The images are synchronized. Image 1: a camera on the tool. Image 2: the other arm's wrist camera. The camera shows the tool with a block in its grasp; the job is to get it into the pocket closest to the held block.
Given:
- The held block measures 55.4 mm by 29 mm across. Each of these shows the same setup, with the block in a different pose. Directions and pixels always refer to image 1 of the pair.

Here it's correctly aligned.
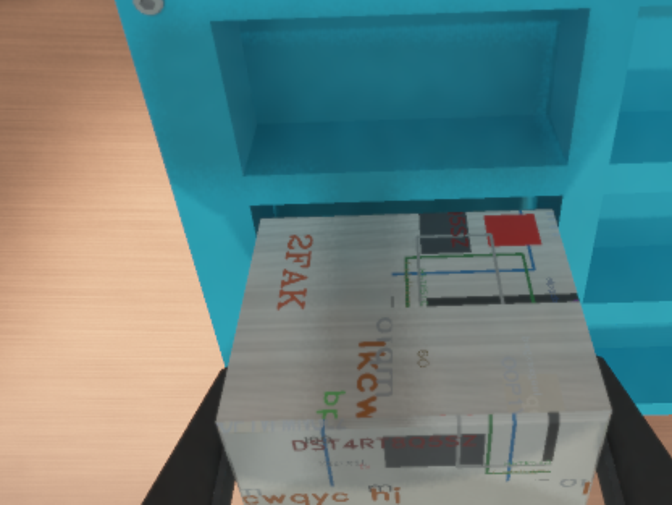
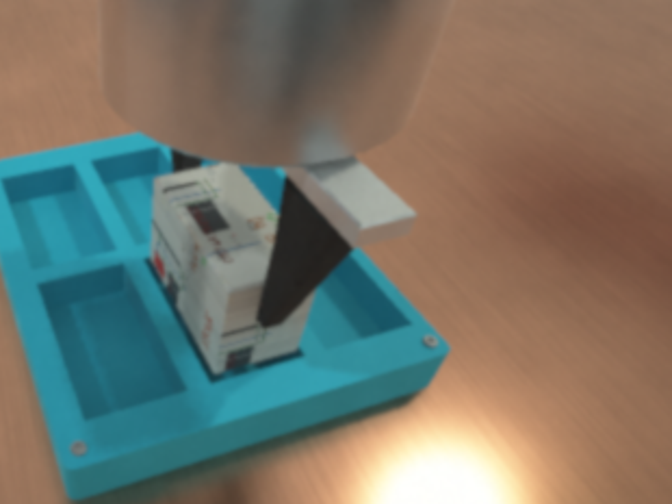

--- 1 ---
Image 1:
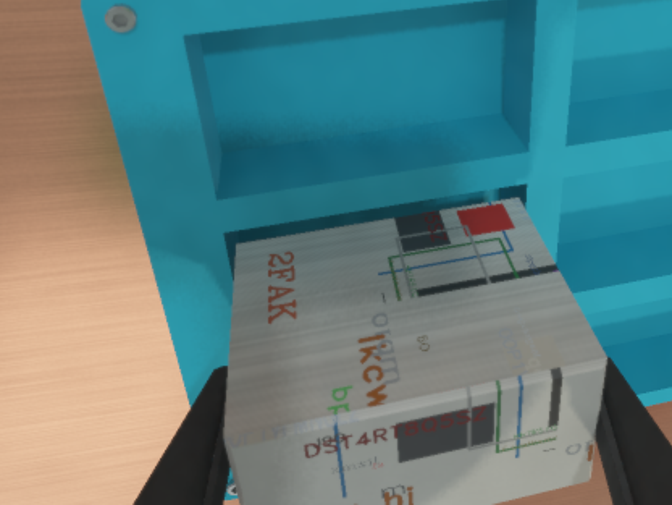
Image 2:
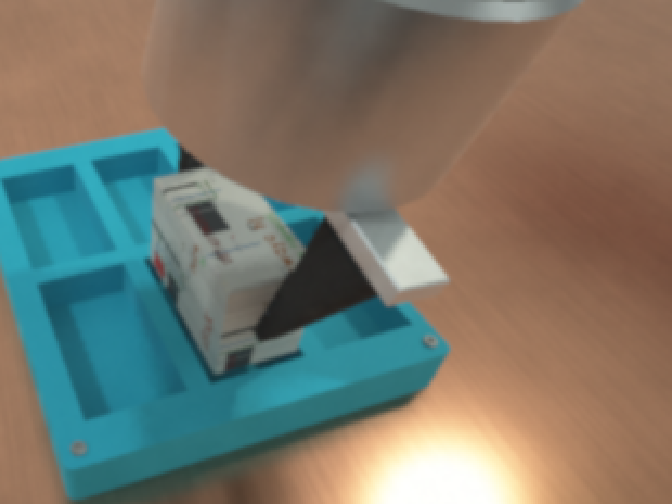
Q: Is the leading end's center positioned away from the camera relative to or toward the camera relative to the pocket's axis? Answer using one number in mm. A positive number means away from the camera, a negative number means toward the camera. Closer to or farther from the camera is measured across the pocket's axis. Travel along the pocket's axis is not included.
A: 0.0
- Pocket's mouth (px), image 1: (385, 271)
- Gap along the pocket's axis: 0.2 mm

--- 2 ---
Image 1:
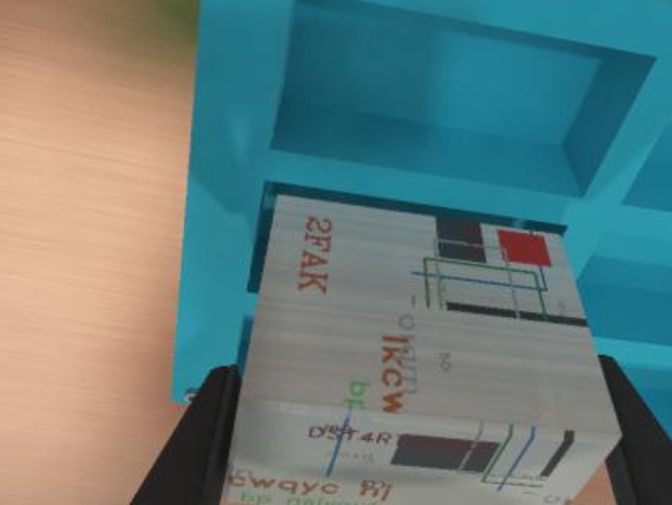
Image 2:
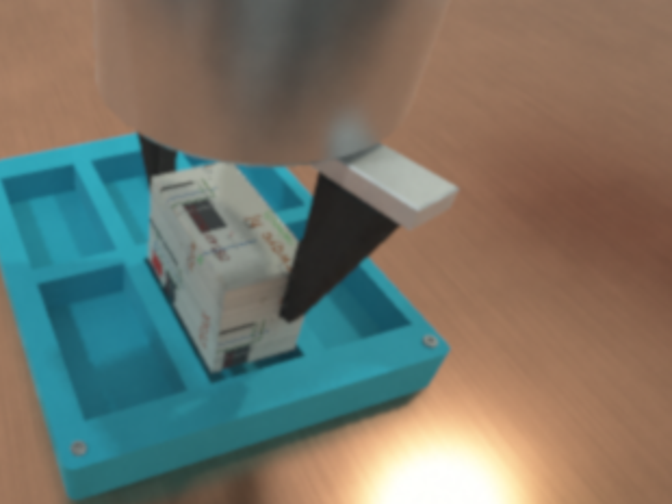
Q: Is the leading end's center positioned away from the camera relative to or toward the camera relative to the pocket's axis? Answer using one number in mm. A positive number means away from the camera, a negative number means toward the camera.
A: -0.3
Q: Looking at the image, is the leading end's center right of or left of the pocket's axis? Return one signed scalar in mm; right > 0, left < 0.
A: 0.8
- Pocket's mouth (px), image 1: (401, 260)
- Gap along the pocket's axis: 0.3 mm

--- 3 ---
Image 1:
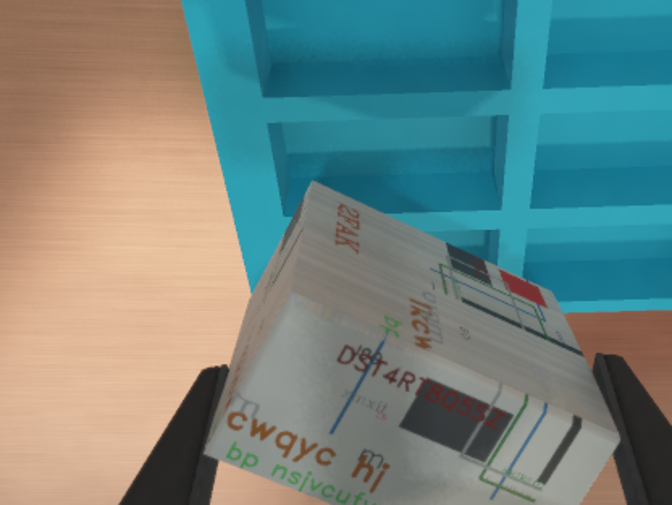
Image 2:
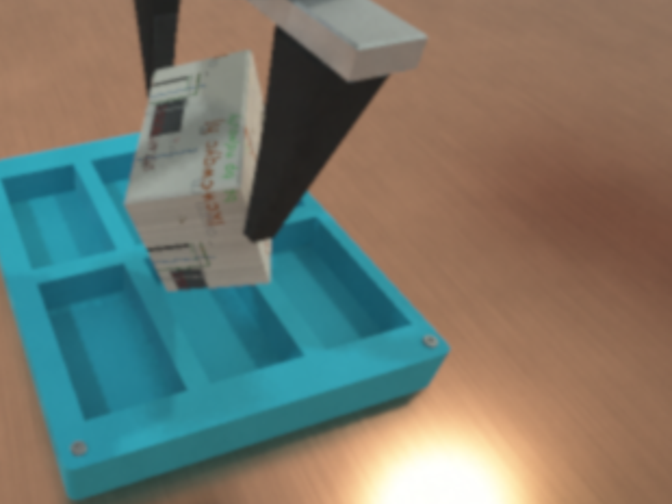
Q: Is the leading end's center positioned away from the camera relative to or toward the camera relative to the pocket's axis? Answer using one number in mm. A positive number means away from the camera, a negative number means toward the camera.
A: -1.3
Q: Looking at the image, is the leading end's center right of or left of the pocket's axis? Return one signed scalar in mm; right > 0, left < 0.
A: 2.3
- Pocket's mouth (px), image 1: (390, 168)
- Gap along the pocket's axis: 37.3 mm
